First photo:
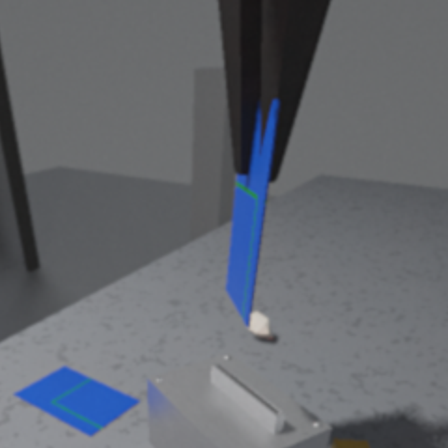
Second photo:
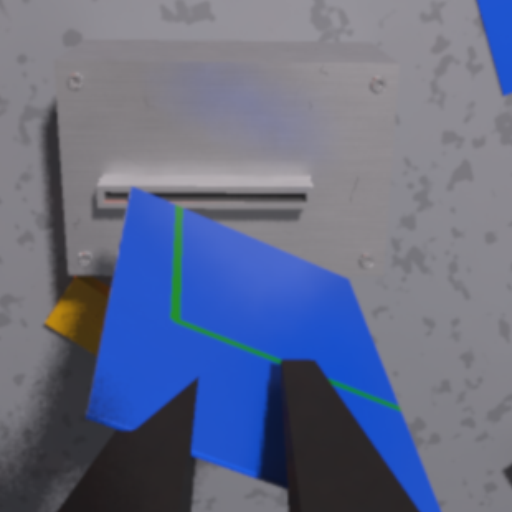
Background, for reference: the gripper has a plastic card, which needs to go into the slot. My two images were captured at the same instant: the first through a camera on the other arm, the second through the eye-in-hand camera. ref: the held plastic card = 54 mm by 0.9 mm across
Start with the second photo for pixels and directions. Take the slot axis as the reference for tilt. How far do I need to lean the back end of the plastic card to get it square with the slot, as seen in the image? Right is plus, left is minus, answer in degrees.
-3°
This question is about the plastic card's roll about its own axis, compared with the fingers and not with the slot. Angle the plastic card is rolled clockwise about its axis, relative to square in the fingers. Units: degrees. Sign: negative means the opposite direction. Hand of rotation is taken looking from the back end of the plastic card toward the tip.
25
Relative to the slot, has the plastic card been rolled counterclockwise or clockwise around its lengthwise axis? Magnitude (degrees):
clockwise, 25°
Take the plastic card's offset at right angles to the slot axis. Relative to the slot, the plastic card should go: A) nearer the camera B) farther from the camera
B
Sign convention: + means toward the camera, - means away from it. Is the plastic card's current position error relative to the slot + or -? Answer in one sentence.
The error is +.
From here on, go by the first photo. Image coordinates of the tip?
[236, 307]
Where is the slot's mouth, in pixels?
[246, 387]
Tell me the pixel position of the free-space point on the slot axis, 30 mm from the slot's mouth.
[251, 338]
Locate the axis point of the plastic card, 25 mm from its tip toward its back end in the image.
[242, 256]
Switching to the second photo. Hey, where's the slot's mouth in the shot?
[205, 197]
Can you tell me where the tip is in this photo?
[242, 235]
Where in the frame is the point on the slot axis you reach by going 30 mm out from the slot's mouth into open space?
[201, 232]
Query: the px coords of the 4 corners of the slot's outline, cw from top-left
[103, 192], [306, 193], [306, 202], [104, 201]
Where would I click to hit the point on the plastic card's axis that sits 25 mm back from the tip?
[250, 283]
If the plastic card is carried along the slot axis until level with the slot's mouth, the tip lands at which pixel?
[240, 182]
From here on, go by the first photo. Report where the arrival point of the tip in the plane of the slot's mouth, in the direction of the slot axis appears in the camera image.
[229, 381]
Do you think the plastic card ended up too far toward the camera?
No
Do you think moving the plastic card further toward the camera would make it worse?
No
